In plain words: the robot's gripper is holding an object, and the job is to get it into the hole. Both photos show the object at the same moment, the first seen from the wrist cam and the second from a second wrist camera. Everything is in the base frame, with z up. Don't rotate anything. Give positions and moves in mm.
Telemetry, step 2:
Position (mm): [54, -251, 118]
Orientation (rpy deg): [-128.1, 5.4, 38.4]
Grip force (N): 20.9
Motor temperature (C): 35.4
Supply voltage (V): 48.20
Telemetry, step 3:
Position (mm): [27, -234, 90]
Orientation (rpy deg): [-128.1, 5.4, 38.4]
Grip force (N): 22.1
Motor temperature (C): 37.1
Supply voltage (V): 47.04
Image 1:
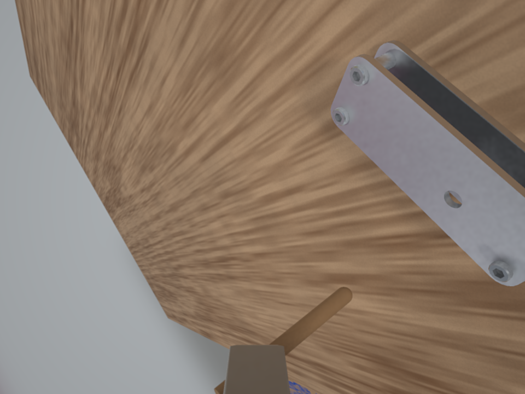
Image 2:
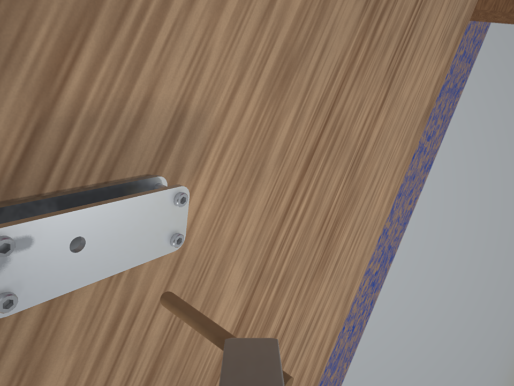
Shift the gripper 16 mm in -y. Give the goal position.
[27, -250, 90]
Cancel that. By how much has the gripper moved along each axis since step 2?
[-27, 17, -28]
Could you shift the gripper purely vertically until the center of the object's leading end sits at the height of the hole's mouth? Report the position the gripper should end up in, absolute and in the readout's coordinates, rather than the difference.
[27, -234, 46]
